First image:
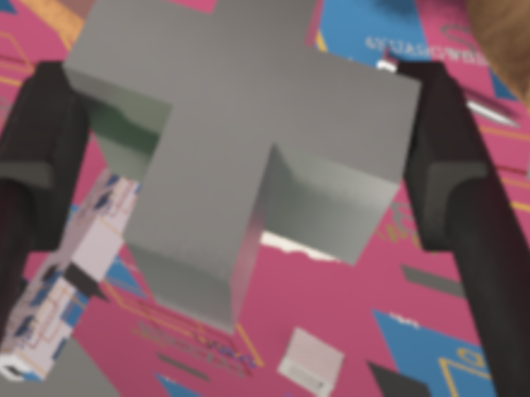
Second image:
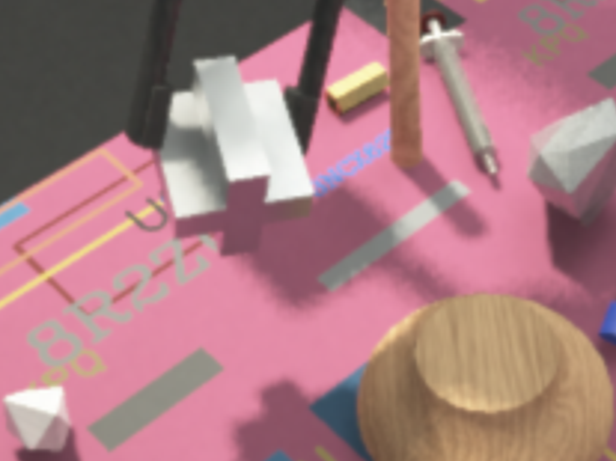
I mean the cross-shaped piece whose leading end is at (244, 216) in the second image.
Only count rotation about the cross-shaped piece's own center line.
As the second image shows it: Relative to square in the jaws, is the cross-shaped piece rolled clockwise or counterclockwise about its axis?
Counterclockwise

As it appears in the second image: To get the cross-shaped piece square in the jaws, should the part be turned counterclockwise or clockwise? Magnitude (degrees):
Clockwise, 19.2°

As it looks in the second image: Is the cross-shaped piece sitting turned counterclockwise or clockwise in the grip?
Counterclockwise

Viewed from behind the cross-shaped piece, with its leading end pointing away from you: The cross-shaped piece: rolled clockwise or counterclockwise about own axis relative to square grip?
Clockwise
